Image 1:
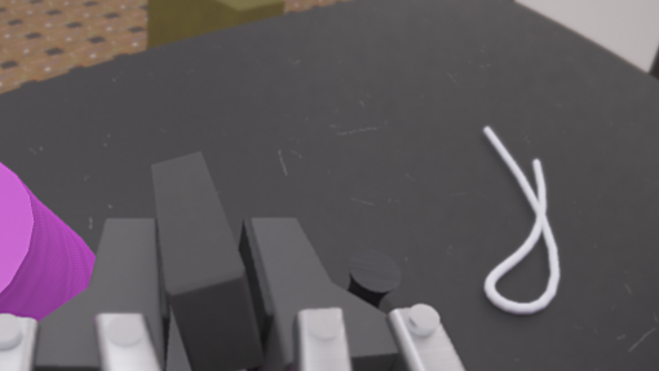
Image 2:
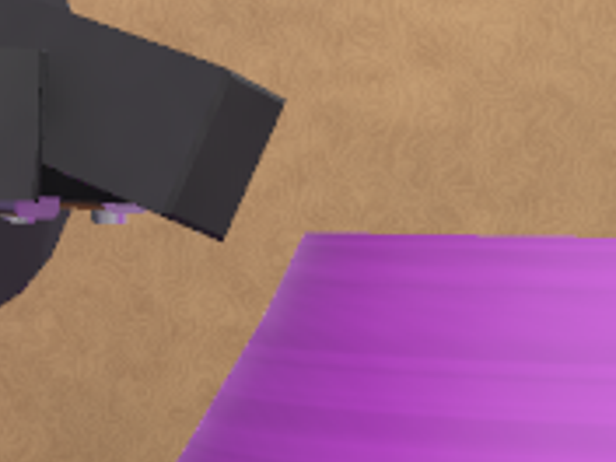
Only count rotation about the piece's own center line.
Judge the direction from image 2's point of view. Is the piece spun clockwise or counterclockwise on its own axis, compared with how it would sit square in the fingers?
Clockwise

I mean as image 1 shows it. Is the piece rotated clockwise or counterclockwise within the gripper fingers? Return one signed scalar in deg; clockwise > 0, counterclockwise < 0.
-16.6

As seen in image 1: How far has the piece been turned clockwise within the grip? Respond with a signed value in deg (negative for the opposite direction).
-16.6

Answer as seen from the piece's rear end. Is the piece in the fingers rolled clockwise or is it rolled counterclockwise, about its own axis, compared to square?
Counterclockwise
